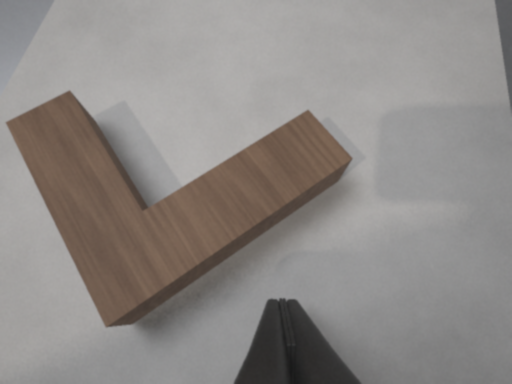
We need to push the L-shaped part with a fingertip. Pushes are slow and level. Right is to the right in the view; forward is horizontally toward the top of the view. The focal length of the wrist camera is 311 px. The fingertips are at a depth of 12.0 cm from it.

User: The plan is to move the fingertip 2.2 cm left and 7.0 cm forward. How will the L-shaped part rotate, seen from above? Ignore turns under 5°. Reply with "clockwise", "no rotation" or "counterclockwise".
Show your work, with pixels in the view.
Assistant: The push goes from (281, 319) to (230, 157).
In the view, it goes mostly up.
The center of mass is at (168, 198).
The push's line passes right of the center of mass.
Pushing up, right of the center of mass, turns it counterclockwise.
Answer: counterclockwise

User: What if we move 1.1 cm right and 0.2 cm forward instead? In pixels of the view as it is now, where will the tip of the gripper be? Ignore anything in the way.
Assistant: (309, 313)

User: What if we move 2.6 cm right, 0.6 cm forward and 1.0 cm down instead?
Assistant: (341, 302)
